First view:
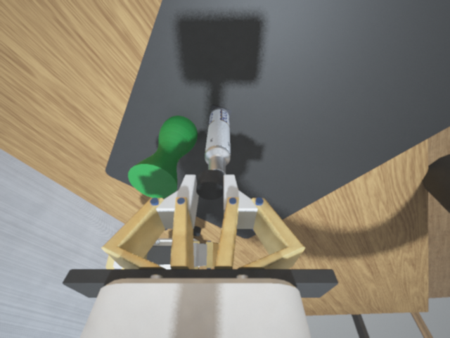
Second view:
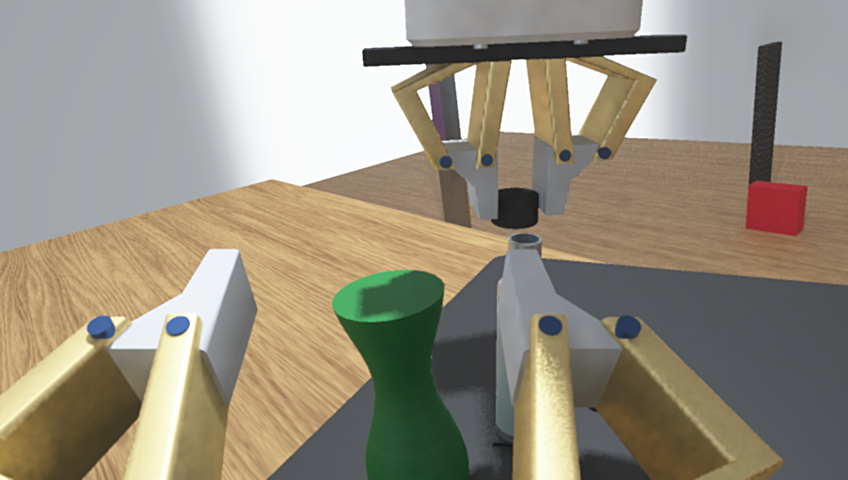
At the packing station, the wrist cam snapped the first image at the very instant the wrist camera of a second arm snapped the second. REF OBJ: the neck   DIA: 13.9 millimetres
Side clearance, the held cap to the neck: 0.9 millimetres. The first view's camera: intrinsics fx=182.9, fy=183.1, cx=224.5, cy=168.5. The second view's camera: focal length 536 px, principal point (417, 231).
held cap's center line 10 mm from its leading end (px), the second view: (514, 198)
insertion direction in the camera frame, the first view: [0.00, -0.68, 0.74]
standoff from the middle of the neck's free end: 6.5 mm
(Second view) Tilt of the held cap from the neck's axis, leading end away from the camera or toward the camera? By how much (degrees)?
0 degrees
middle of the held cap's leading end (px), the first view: (211, 178)
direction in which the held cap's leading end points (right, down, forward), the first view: [0.00, -0.68, 0.73]
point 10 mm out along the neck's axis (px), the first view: (216, 185)
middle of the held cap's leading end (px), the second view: (514, 221)
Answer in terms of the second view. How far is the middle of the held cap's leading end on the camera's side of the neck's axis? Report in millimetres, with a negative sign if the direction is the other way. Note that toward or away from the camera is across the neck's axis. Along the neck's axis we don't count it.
-2.2
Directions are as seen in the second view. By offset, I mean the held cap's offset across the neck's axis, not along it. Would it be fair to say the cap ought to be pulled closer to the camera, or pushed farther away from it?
pulled
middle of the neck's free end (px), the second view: (525, 238)
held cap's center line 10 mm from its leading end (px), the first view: (210, 189)
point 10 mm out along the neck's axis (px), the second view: (525, 215)
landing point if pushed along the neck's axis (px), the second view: (514, 236)
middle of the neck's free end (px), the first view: (216, 175)
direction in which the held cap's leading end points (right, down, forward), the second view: [0.04, 0.94, 0.35]
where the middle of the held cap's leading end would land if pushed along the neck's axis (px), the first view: (211, 172)
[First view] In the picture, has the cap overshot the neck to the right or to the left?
It has overshot to the left.
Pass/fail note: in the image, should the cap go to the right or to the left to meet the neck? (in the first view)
To the right
